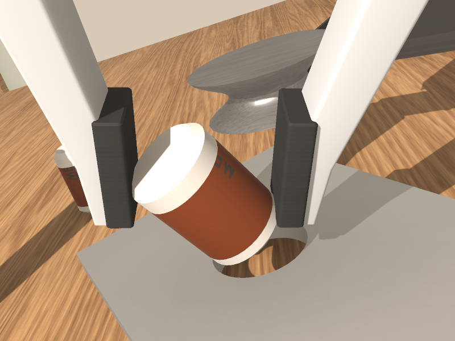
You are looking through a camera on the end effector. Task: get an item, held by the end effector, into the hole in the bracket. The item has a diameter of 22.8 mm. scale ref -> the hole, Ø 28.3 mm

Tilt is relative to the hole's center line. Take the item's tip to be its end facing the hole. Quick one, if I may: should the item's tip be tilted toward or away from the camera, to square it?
Toward

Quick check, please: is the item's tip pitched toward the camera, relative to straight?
No

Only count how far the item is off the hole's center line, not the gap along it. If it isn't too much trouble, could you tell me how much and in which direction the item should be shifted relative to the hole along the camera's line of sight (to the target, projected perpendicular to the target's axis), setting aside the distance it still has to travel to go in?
10 mm away from the camera

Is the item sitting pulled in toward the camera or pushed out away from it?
Pulled in toward the camera, 10 mm.

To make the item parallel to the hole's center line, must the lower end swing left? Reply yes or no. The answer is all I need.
yes

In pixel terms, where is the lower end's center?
(247, 229)

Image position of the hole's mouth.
(259, 245)

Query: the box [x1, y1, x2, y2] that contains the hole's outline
[212, 218, 307, 277]

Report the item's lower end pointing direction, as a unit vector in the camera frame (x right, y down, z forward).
[0.63, 0.57, 0.52]

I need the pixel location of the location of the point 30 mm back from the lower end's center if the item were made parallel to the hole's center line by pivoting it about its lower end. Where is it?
(210, 125)

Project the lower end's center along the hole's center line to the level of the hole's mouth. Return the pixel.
(260, 266)

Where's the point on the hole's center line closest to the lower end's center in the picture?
(246, 210)
